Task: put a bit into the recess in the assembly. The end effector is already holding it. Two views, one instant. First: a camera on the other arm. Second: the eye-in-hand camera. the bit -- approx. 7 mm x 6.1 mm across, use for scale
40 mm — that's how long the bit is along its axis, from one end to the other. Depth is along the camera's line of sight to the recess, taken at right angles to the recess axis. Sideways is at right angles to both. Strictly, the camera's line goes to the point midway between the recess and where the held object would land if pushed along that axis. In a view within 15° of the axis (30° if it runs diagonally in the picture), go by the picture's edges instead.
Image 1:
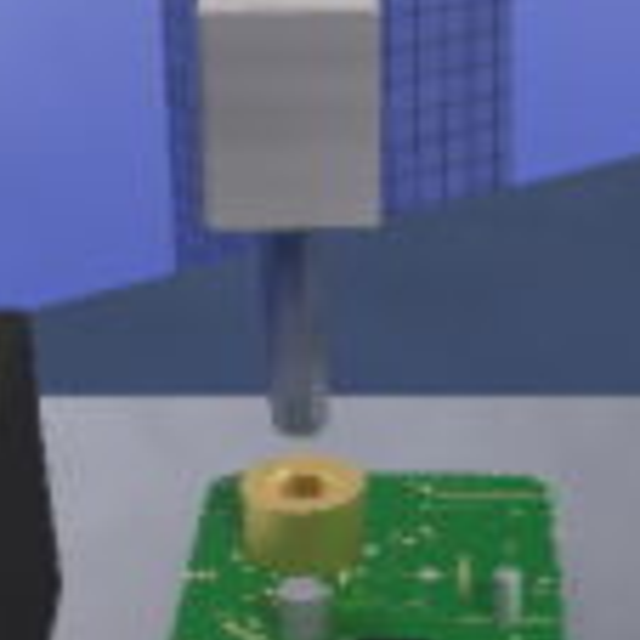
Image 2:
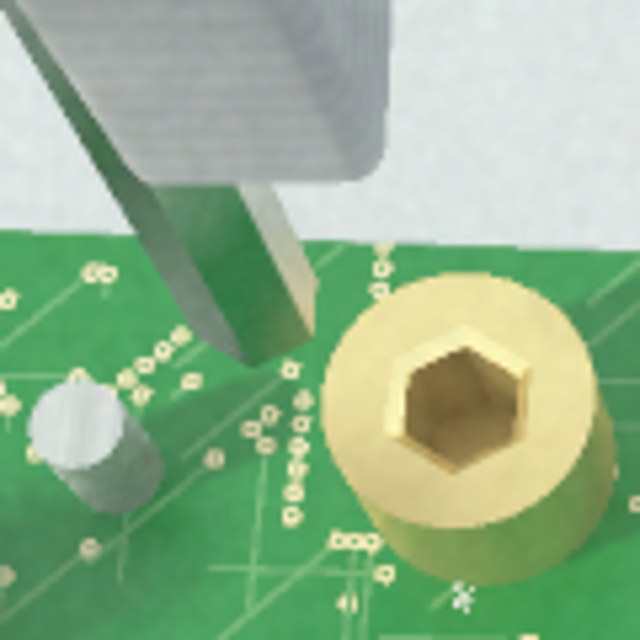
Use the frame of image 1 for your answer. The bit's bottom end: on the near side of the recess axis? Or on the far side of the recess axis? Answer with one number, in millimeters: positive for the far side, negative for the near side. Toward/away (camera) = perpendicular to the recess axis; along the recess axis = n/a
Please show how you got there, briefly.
Image 1: tip at (300, 429), recess at (302, 482)
Image 2: tip at (259, 312), recess at (458, 399)
Let g be the gap along the axis, d the offset away from image 1's camera, and s the offset to the right in image 1
s ≈ 0.0 mm
In image 1 it looks 6.4 mm out along the axis: 0.89 g + 0.46 d = 6.4
In image 2 it looks -7.6 mm across the axis (right is positive): 0.92 d - 0.38 s = -7.6
Solving: g = 11.5 mm, d = -8.3 mm
Answer: -8.3

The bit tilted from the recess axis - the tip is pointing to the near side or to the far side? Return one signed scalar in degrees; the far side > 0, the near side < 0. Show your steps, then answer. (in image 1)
If it were straight, the bit would be seen about 64° from end-on
It's seen about 65° from end-on
Its upper end leans 65 - 64 = 1° to the far side, so its tip points to the near side
Answer: -1

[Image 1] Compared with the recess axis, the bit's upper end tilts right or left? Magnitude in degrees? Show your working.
Tip at (300, 429)
20 mm back along its center line: (291, 276)
If it were straight, that would be at (294, 277)
The difference has a component of 3.8 px left
At about 8.46 px/mm, that's 3.8 / 8.46 = 0.4 mm
Its upper end leans asin(0.4 / 20) = 1° that way, so its tip points right
Answer: Left, 1°
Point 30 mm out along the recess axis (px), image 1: (294, 264)
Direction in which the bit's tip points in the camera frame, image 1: [0.04, 0.92, 0.38]
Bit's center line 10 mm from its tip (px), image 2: (207, 213)
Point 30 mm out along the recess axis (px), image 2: (327, 116)
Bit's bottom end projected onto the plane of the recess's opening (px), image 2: (315, 405)
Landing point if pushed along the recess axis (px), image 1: (303, 513)
